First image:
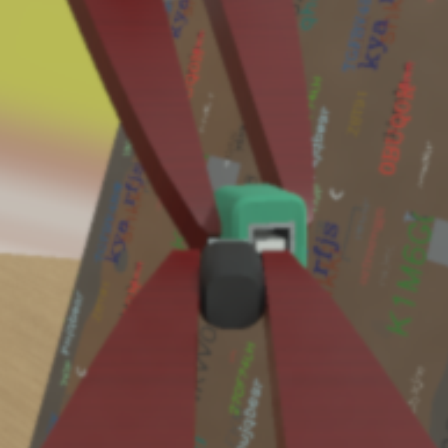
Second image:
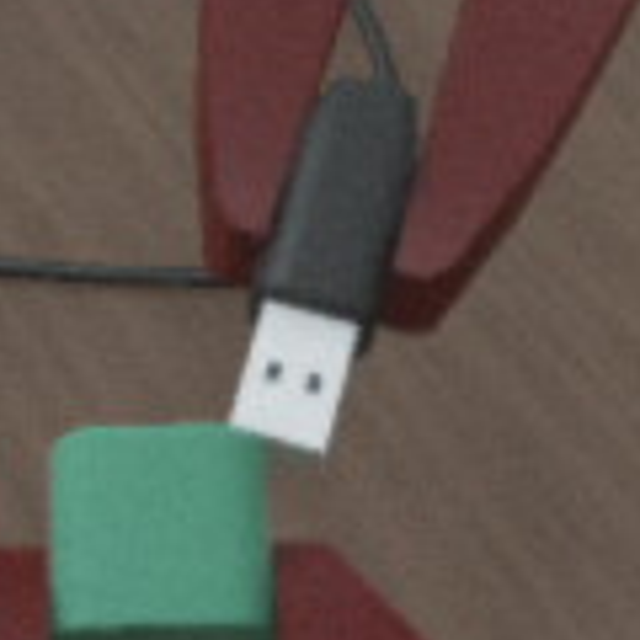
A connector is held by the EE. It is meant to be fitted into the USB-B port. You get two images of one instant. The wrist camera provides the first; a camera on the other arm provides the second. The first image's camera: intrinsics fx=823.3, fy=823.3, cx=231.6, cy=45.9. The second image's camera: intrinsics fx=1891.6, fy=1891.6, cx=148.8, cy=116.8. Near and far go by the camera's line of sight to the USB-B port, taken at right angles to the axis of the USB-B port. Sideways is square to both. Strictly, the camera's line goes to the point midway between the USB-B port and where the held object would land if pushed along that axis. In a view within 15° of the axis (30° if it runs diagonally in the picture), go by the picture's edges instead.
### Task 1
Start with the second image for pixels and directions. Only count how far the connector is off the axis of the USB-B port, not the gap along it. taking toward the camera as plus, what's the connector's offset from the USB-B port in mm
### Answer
-2 mm
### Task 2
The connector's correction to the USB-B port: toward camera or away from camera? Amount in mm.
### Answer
Toward camera, 2 mm.
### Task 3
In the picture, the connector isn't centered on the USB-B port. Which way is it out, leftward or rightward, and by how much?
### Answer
Rightward, 10 mm
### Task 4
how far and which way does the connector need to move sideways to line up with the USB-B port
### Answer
10 mm left
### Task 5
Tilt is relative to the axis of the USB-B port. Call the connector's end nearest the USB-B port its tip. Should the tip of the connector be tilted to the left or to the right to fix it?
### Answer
The tip should be tilted to the right.
